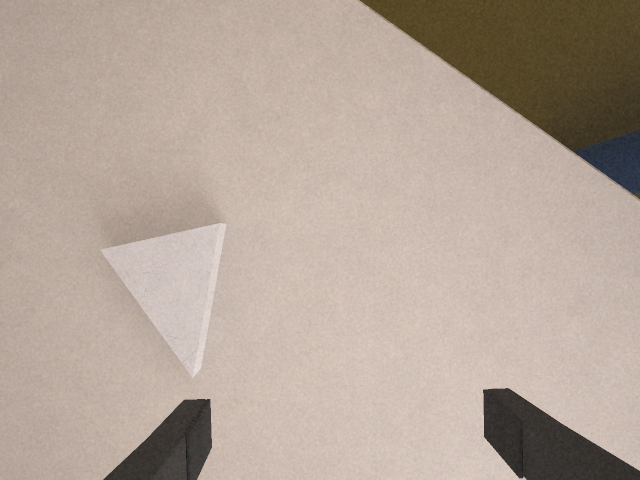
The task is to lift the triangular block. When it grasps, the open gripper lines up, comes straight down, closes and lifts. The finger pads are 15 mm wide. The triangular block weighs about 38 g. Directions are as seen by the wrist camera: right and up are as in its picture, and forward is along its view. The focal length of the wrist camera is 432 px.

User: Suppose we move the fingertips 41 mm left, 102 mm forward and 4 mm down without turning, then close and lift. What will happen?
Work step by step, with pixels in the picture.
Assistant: Open fingertips: (183, 351) and (339, 346)
Their height above the table: 6 mm
Way in: a finger hits the triangular block at (176, 354).
Answer: A finger hits the triangular block on the way in.
